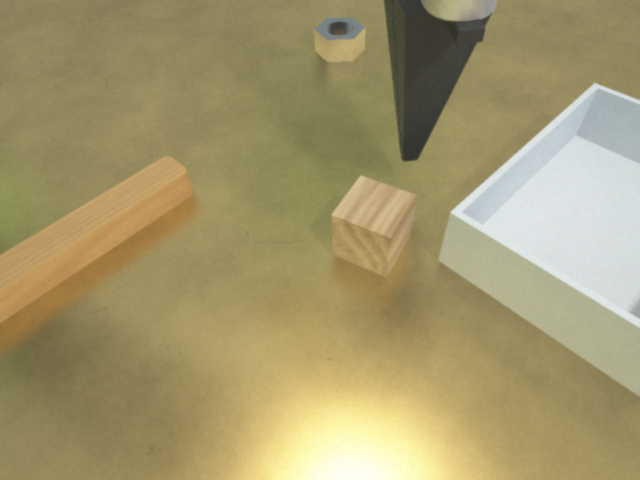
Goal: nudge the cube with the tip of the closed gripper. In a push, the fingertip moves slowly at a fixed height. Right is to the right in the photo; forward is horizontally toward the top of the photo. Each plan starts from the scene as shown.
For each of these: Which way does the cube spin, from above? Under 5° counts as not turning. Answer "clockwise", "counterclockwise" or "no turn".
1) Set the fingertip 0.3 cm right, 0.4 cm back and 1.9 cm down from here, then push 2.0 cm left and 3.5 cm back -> no turn
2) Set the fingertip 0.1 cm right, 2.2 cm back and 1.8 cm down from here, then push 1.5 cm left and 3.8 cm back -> clockwise
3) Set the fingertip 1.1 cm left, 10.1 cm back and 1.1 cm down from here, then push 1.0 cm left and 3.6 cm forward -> no turn
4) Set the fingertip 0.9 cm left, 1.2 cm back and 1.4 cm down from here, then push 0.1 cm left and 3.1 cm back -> clockwise
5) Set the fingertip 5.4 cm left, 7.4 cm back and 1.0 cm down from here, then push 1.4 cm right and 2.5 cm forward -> clockwise
